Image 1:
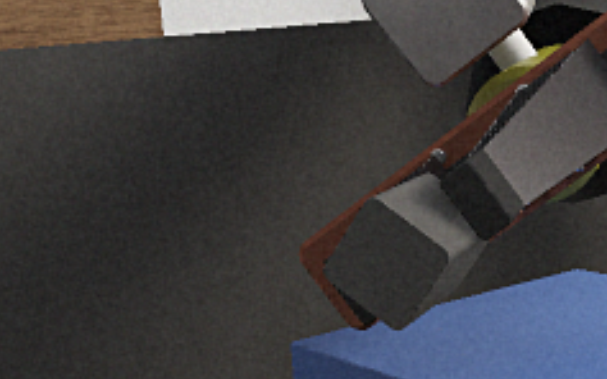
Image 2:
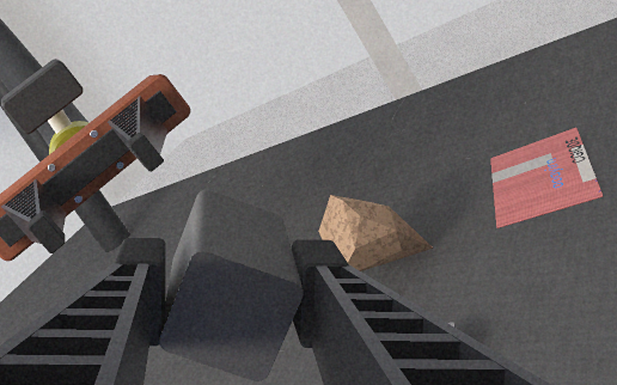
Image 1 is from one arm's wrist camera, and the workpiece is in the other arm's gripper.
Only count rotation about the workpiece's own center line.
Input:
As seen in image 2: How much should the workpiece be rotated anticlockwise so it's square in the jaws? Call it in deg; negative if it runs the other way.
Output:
19.2

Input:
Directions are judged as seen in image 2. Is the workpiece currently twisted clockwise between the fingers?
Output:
yes

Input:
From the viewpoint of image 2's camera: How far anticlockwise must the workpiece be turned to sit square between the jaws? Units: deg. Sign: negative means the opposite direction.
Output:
19.2
